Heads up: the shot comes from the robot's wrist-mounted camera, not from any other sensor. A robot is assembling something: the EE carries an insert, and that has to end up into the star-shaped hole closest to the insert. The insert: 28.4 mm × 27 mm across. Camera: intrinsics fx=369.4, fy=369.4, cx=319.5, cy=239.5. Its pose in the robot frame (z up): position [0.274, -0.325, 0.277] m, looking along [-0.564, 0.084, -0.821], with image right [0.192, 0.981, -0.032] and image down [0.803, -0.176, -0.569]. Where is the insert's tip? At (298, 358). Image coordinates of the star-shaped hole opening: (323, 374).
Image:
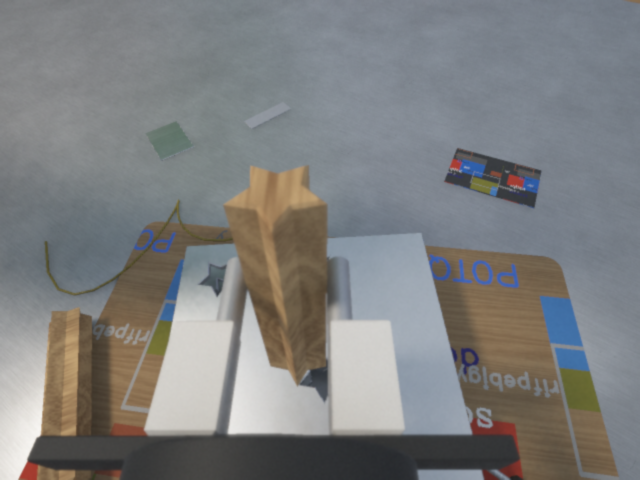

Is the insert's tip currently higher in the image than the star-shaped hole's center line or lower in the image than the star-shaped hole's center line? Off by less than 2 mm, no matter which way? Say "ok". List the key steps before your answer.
Tip at (298, 358), star-shaped hole at (323, 374)
Gap along the axis ≈ 37.4 mm
Pushed straight in, it lands at (303, 377)
Its miss has a component of 2.4 px down in the image
Scale that way ≈ 1.71 px/mm
Offset = 2.4 / 1.71 = 1.4 mm
=> ok

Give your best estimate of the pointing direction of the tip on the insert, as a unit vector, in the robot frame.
[0.09, -0.04, -1.00]

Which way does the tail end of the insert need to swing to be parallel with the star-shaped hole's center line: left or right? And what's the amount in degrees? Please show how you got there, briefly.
Tip at (298, 358)
50 mm back along its center line: (292, 310)
If it were straight, that would be at (288, 320)
The difference has a component of 2.8 px right
At about 2.42 px/mm, that's 2.8 / 2.42 = 1.2 mm
Its tail end leans asin(1.2 / 50) = 1° that way, so its tip points left
=> 1 degree left

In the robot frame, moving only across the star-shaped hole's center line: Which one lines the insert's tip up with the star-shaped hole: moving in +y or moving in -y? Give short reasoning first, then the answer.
Move right ≈ 11.9 mm, along [0.19, 0.98, 0.00]
Move down in the image ≈ -1.4 mm, along [0.98, -0.19, 0.00]
y: 11.9 × 0.98 + -1.4 × -0.19 = 11.9 mm
=> +y

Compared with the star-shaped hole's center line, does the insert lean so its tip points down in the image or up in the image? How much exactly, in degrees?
5 degrees down

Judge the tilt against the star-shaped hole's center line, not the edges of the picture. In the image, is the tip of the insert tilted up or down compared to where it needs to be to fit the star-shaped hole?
down

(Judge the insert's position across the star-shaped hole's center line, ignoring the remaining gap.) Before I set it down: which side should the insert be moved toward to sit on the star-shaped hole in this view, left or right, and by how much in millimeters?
Right, 11.9 millimeters

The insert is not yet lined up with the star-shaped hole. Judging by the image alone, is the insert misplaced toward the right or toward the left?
Toward the left

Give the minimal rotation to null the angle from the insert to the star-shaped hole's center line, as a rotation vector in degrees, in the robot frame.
[2, 5, 0]

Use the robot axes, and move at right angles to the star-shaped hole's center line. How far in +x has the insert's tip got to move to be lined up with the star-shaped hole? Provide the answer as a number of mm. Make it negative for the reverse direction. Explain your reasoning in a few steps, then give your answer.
Move right ≈ 11.9 mm, along [0.19, 0.98, 0.00]
Move down in the image ≈ -1.4 mm, along [0.98, -0.19, 0.00]
x: 11.9 × 0.19 + -1.4 × 0.98 = 0.9 mm
=> 0.9

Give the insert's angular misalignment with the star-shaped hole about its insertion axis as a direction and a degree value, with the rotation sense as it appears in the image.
clockwise 3 deg

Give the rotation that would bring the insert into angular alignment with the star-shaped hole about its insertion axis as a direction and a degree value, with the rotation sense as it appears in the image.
anticlockwise 3 deg
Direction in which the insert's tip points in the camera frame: [0.01, 0.64, 0.77]
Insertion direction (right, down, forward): [0.03, 0.57, 0.82]
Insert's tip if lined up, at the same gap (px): (321, 355)
